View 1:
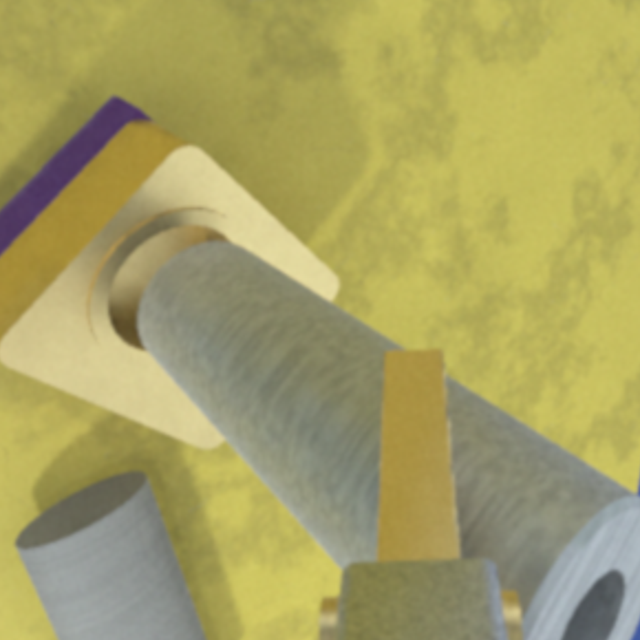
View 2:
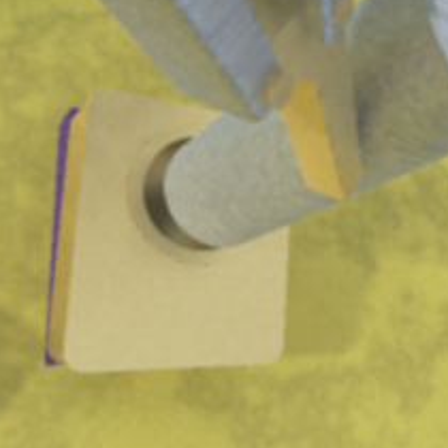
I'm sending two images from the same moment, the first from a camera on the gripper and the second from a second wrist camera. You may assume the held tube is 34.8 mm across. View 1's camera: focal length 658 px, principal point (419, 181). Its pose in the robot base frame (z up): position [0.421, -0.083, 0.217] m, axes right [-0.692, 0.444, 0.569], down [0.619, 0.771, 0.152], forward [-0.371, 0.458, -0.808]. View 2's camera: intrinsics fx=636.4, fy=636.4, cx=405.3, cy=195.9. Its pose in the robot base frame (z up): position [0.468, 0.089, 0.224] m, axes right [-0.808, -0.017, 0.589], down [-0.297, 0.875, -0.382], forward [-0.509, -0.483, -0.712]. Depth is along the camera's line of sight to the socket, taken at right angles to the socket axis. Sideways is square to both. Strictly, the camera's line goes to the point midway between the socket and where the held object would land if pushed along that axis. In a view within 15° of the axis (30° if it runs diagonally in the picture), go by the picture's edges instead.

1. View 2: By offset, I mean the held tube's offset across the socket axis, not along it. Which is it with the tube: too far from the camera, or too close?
Too far from the camera, 1 mm.

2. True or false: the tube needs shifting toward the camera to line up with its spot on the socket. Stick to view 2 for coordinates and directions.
True

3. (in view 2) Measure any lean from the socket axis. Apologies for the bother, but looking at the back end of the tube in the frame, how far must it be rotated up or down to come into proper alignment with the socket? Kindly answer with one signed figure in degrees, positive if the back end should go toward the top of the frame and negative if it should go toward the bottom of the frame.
-6°

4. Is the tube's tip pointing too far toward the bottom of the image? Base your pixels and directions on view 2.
Yes

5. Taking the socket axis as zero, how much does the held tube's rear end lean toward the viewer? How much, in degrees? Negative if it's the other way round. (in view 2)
-4

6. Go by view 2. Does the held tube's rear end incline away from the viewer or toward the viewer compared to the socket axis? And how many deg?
away, 4°

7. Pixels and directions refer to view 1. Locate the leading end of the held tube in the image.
(207, 305)

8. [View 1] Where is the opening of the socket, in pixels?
(178, 289)

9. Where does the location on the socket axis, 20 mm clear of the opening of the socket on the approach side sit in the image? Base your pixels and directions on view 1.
(216, 323)

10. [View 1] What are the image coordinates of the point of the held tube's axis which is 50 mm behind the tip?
(312, 394)

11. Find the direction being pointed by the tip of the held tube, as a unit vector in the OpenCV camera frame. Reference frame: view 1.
[-0.66, -0.22, 0.72]

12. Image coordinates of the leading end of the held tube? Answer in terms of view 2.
(222, 191)

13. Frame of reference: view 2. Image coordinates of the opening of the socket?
(203, 193)

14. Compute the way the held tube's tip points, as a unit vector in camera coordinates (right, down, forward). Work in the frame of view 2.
[-0.62, 0.24, 0.74]

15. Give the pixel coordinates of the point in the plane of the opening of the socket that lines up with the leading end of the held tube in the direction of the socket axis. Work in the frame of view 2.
(207, 196)

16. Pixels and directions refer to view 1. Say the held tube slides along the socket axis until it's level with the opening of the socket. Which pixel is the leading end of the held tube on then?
(184, 286)

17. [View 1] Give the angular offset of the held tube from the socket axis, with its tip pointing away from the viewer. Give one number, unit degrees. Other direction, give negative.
+7

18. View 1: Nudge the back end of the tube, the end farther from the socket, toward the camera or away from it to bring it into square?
Away from it

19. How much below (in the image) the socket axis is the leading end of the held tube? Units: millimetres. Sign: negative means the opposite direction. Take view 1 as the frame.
-2
